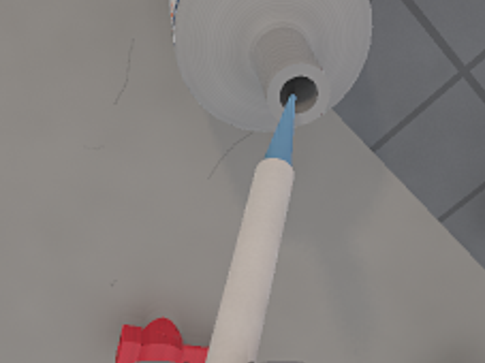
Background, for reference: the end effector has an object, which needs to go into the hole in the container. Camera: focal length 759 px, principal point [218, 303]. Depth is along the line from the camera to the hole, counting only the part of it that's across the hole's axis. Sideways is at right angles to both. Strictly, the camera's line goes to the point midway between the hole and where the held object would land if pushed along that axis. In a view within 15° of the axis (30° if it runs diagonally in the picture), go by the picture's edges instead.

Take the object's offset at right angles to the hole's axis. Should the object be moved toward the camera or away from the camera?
away from the camera
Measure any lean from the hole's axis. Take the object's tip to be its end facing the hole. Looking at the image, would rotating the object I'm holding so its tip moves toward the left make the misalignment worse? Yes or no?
No
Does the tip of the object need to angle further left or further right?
Further left
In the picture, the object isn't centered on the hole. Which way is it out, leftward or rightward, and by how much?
Leftward, 1 mm
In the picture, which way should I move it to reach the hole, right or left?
right
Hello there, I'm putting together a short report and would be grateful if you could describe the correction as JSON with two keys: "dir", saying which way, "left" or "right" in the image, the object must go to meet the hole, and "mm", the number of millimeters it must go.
{"dir": "right", "mm": 1}
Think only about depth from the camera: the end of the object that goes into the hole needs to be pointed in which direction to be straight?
Away from the camera
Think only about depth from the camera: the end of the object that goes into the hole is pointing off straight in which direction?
Toward the camera
